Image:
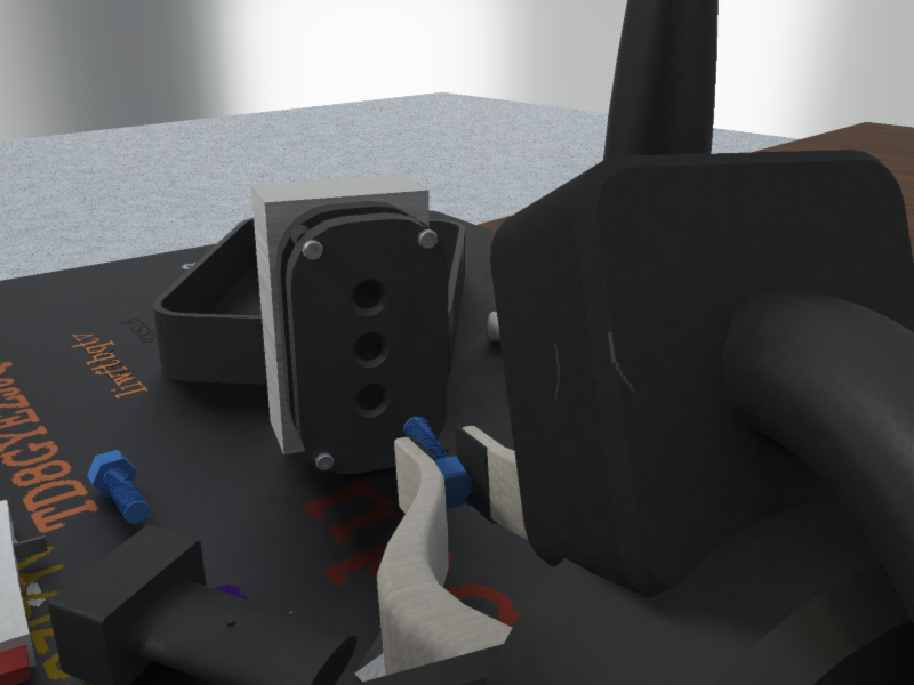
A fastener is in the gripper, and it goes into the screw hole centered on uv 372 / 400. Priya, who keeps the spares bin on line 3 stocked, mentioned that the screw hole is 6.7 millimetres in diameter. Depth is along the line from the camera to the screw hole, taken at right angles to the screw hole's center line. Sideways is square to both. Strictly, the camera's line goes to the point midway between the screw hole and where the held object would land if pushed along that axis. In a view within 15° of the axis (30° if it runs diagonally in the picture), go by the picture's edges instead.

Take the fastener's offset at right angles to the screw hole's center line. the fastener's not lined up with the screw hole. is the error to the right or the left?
to the right
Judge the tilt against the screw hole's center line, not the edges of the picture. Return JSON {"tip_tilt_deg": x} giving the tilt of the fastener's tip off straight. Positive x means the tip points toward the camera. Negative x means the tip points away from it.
{"tip_tilt_deg": 7}
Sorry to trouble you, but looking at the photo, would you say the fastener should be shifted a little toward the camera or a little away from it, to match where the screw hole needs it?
away
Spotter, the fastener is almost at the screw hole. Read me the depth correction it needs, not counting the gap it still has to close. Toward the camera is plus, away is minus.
-0.9 mm
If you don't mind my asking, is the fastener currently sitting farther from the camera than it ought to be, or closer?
closer
